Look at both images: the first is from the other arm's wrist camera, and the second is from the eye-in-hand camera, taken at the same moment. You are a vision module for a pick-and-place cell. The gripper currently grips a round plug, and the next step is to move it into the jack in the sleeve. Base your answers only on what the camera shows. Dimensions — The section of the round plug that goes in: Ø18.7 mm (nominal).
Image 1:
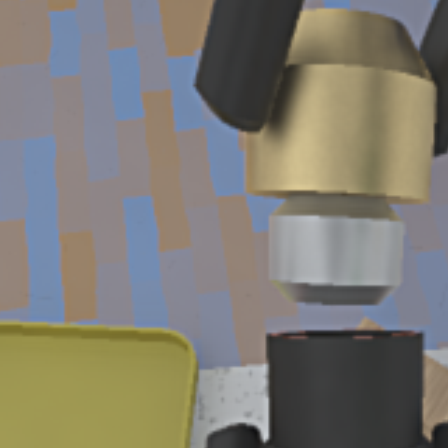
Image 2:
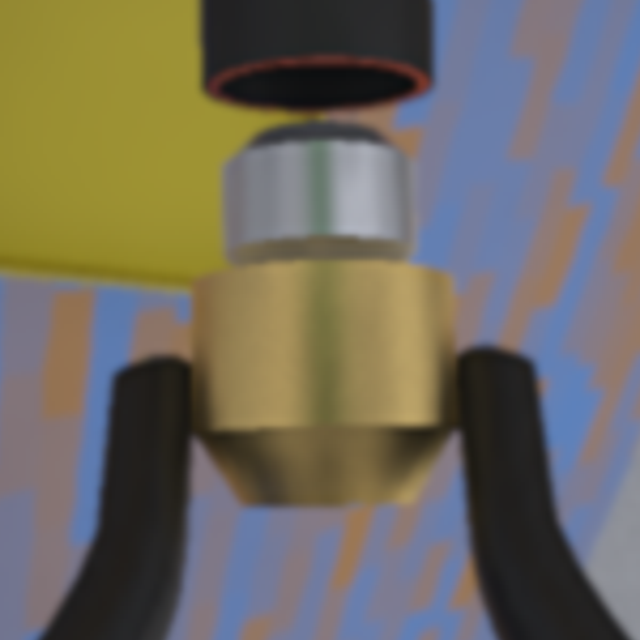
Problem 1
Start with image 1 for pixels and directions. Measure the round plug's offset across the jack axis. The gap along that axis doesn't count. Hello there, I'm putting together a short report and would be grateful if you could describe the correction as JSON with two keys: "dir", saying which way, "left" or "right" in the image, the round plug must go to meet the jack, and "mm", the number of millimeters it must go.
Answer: {"dir": "right", "mm": 1.5}
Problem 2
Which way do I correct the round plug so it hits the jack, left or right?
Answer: right
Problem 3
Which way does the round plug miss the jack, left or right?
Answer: left
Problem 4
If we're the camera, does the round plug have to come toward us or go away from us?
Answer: toward us
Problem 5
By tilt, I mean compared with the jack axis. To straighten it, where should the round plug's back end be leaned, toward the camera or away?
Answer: It should be leaned away from the camera.
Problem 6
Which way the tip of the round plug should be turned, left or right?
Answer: It should be turned to the right.
